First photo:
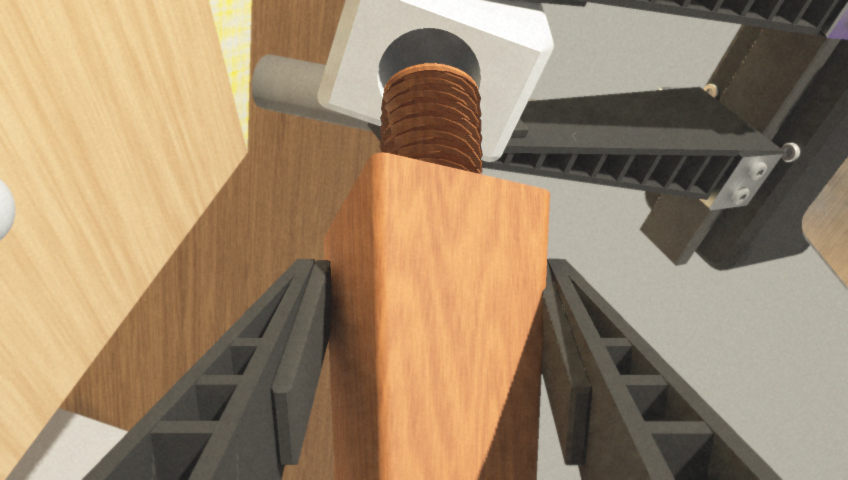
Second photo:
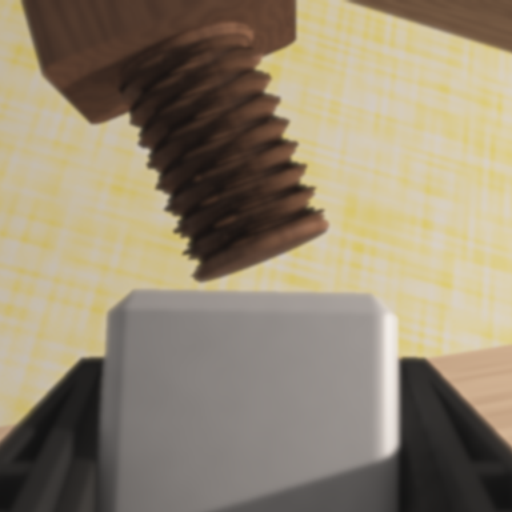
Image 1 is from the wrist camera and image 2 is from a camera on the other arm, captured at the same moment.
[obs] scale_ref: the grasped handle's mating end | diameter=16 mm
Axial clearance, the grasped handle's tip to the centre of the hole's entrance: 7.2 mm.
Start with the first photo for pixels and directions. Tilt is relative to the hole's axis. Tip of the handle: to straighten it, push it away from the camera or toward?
Away
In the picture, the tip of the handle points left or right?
left
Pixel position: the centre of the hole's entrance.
(429, 78)
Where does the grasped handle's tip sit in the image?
(431, 94)
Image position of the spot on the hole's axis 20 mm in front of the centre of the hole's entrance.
(425, 134)
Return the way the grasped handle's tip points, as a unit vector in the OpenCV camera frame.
[0.00, -0.88, 0.48]
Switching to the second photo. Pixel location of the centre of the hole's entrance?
(256, 323)
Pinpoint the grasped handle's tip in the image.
(263, 256)
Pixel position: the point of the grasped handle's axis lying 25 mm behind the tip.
(175, 38)
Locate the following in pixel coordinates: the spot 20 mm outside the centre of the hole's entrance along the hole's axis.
(261, 141)
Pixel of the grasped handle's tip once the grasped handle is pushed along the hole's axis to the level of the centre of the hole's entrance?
(261, 323)
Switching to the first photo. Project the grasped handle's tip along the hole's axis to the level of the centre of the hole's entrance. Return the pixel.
(431, 76)
